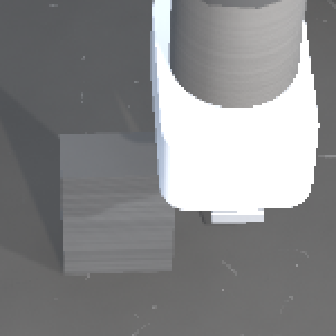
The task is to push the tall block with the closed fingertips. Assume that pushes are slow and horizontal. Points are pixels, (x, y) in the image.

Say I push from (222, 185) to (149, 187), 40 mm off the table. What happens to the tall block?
It slides along with almost no turn.
